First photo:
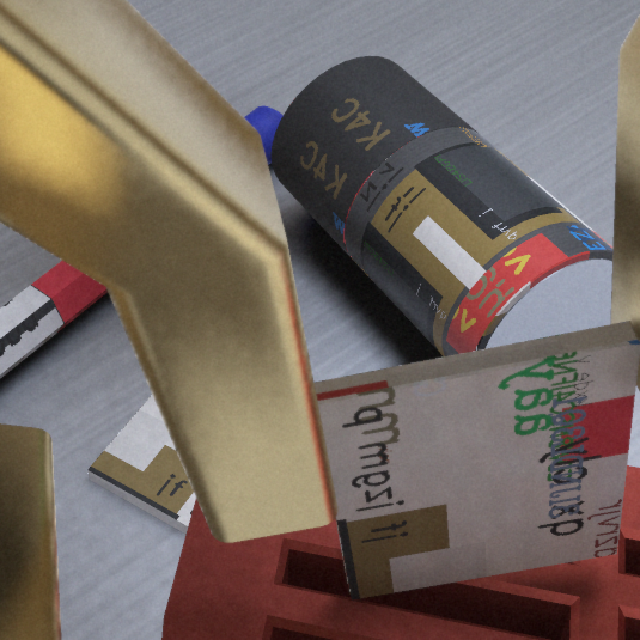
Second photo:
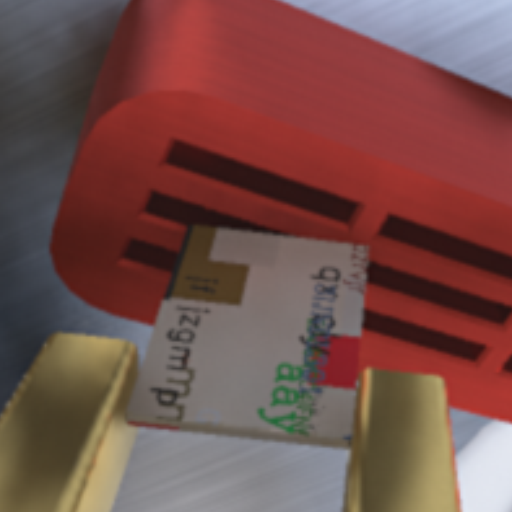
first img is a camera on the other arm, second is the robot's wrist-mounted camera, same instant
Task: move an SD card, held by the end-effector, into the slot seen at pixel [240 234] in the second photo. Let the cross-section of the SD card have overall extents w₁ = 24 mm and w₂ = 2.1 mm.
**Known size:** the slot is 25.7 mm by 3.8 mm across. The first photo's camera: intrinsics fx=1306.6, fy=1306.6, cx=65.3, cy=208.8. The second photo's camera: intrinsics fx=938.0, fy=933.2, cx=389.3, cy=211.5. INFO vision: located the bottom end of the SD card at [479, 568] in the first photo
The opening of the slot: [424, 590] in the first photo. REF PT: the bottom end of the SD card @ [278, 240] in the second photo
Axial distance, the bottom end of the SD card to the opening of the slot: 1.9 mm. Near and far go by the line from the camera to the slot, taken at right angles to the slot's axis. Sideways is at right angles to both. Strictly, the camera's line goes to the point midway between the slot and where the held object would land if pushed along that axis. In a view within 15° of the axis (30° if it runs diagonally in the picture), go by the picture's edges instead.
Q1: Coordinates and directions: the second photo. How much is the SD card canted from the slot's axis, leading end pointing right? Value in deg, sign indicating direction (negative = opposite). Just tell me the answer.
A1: 8
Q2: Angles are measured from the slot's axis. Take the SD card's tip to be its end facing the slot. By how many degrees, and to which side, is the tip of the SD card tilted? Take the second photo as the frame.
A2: 8° to the right
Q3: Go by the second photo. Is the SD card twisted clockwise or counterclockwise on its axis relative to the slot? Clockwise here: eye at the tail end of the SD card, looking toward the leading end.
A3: Counterclockwise
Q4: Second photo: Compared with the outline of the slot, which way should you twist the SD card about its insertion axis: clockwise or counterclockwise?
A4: Twist it clockwise.
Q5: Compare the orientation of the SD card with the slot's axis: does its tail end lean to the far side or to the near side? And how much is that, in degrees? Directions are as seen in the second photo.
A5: 2° to the far side
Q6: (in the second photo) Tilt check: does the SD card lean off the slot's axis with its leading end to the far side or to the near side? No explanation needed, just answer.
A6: Near side
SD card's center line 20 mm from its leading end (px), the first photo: [474, 449]
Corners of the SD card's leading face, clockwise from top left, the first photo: [346, 580], [608, 534], [616, 555], [351, 600]
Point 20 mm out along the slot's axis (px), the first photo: [444, 460]
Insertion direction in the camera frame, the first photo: [0.10, 0.73, 0.67]
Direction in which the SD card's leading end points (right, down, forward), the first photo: [0.24, 0.67, 0.70]
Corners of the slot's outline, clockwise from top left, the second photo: [152, 193], [333, 251], [321, 271], [142, 215]
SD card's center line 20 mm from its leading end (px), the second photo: [255, 350]
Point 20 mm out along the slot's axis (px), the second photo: [237, 337]
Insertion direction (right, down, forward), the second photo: [-0.11, -0.59, 0.80]
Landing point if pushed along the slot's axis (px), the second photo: [278, 231]
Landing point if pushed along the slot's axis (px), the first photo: [477, 579]
